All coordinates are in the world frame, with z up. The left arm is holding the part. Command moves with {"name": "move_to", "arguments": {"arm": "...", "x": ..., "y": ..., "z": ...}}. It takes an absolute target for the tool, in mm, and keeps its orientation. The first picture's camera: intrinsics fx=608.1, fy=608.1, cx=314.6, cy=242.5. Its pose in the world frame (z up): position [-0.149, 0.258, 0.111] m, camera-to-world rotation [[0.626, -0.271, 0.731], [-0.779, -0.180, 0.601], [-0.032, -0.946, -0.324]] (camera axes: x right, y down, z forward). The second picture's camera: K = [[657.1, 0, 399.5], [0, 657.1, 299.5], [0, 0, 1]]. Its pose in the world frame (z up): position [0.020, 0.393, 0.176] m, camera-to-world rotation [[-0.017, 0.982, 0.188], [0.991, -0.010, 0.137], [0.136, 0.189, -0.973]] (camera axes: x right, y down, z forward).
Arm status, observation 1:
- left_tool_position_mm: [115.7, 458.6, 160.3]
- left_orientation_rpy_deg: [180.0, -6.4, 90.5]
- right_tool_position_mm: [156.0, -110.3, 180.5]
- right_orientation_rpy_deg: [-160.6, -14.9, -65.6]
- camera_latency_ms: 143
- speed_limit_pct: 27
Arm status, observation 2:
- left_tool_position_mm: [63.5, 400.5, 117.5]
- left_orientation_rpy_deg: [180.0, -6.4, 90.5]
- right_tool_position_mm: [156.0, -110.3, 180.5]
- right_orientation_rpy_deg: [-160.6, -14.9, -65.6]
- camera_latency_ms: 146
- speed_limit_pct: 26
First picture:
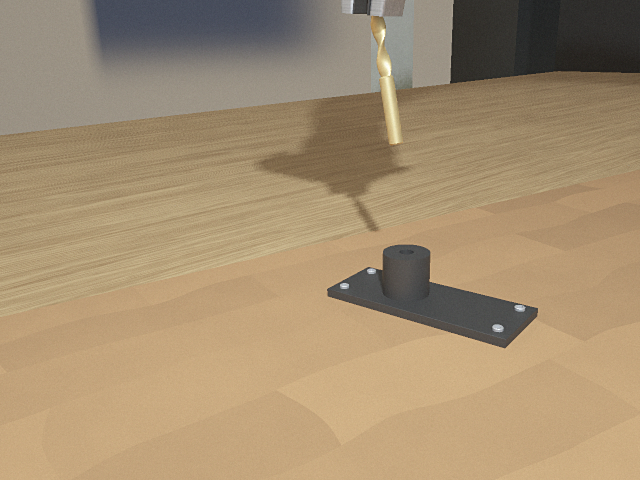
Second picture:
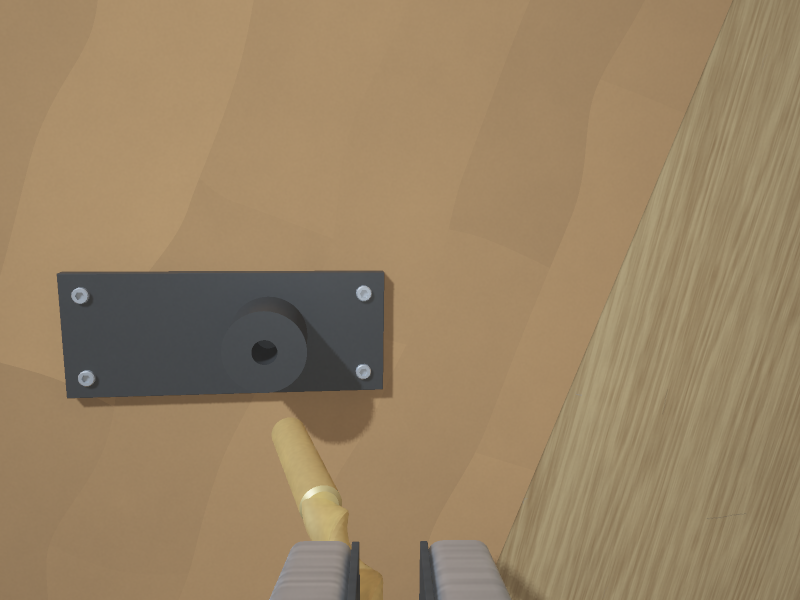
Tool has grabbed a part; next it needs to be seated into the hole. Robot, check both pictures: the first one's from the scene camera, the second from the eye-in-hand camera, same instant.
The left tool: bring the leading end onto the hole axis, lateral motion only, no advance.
{"name": "move_to", "arguments": {"arm": "left", "x": 61.5, "y": 393.7, "z": 117.5}}

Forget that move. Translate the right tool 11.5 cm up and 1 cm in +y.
{"name": "move_to", "arguments": {"arm": "right", "x": 156.0, "y": -100.3, "z": 295.5}}
